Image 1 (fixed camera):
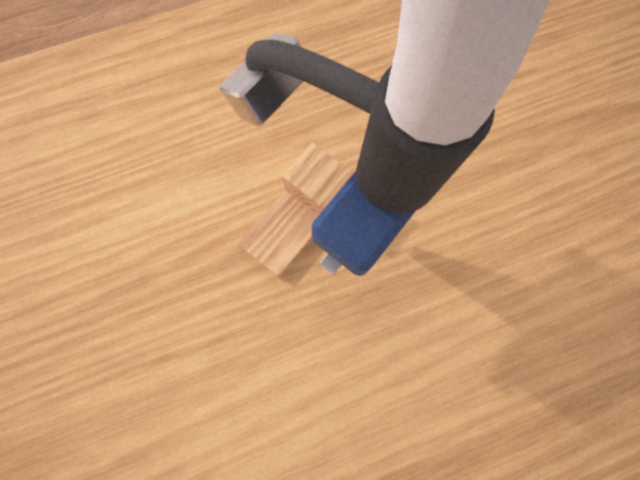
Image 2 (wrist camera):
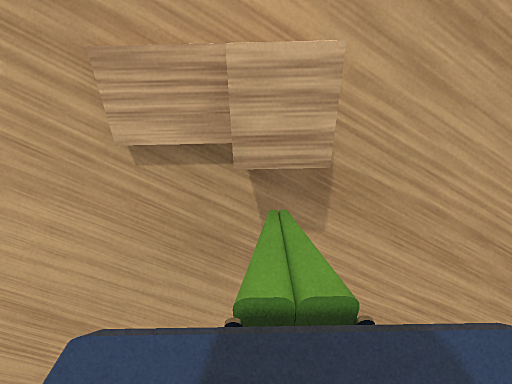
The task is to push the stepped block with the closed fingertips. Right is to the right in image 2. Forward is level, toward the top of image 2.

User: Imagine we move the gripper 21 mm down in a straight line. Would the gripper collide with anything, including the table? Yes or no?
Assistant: No
